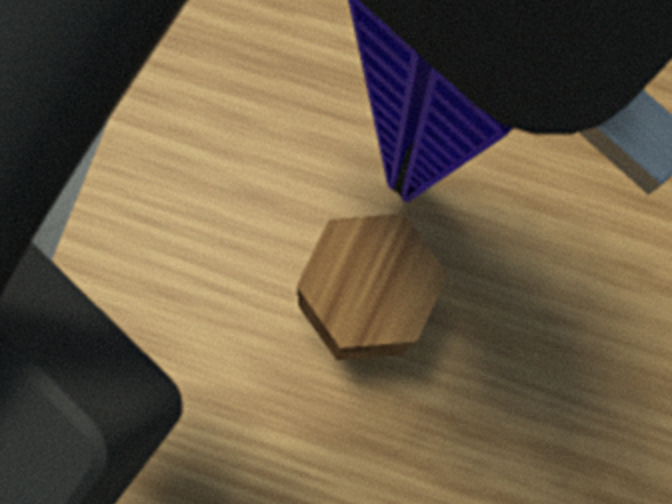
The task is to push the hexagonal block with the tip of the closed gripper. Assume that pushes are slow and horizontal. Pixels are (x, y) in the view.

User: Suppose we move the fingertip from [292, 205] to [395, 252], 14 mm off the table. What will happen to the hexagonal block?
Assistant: It slides, and turns clockwise by about 40° (seen from above).
